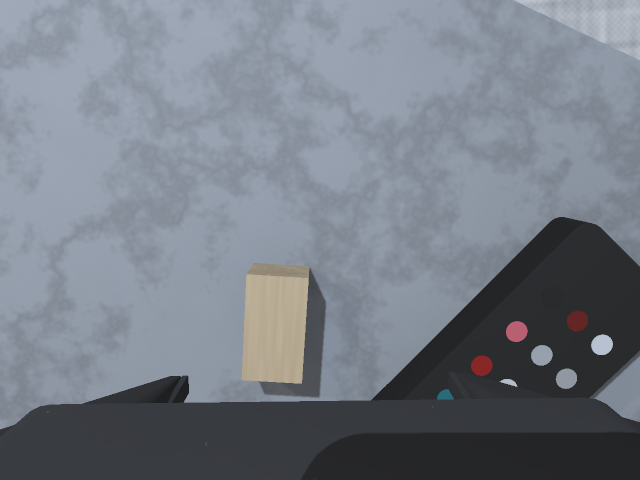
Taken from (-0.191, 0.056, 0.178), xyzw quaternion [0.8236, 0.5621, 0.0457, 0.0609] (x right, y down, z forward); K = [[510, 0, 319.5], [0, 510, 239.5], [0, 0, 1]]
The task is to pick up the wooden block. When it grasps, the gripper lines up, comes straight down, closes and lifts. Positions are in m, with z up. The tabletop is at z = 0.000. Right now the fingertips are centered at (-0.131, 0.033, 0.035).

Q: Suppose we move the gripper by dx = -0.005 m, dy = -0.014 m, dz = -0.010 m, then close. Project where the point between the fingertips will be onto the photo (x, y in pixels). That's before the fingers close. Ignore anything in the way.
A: (271, 371)

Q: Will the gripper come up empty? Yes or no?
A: Yes

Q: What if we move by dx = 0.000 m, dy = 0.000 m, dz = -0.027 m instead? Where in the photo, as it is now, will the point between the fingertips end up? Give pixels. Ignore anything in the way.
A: (318, 349)

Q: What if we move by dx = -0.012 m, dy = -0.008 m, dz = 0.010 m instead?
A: (277, 368)
